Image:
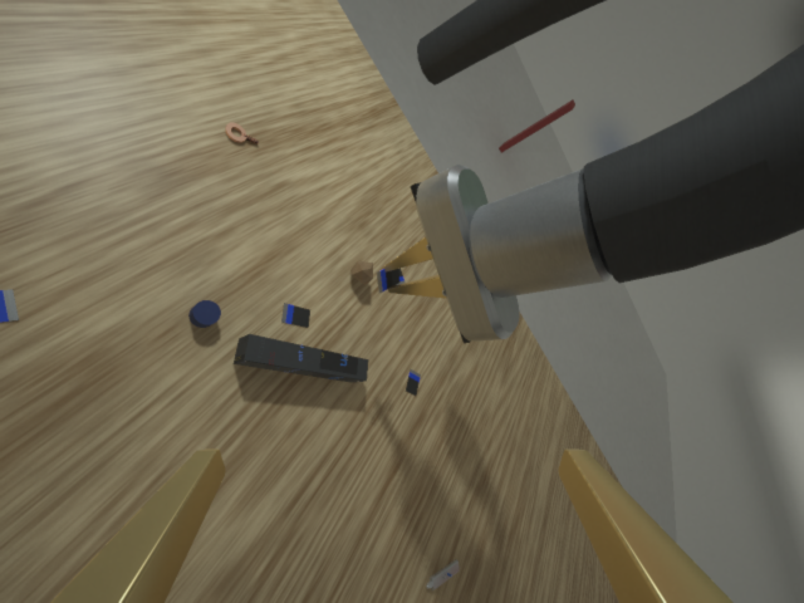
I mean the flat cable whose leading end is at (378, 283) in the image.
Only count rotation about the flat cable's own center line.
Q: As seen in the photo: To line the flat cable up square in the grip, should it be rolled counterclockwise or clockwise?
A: counterclockwise

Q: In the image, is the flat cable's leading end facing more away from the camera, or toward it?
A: toward

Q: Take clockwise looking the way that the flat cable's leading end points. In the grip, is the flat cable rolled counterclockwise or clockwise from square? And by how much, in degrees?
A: counterclockwise, 19°

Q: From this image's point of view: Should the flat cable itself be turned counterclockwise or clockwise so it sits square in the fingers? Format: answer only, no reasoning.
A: counterclockwise

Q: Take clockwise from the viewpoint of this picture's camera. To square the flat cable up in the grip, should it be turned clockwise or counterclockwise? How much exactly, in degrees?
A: counterclockwise, 19°
